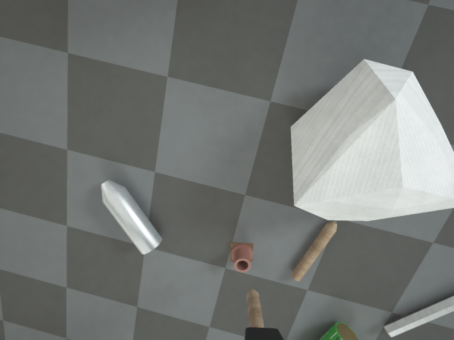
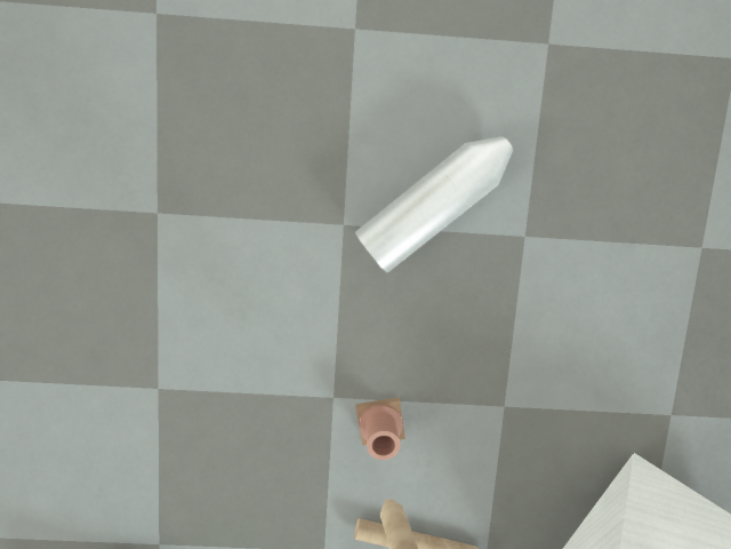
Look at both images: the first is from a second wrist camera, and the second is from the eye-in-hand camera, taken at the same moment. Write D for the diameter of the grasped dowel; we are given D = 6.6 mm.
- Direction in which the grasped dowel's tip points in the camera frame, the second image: [-0.18, -0.28, 0.94]
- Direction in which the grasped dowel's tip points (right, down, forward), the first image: [0.00, -0.21, 0.98]
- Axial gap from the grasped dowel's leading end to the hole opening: 20 mm
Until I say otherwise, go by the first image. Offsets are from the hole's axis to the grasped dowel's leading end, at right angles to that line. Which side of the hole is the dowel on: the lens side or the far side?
the far side
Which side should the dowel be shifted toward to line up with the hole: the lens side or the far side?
the lens side
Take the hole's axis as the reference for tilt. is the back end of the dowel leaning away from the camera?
no
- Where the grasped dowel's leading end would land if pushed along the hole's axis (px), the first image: (249, 266)
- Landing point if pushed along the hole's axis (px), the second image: (383, 458)
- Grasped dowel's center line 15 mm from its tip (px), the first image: (254, 310)
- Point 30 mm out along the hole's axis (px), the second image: (392, 516)
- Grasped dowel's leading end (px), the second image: (388, 503)
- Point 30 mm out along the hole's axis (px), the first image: (244, 305)
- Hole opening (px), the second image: (383, 445)
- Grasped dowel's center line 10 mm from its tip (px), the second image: (397, 529)
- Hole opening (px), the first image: (242, 265)
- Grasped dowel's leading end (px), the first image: (252, 291)
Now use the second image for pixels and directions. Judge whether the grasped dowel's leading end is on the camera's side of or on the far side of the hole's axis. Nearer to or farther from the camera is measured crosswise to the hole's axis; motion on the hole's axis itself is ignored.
Far side
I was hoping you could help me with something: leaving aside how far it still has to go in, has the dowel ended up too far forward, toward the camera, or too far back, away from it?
back
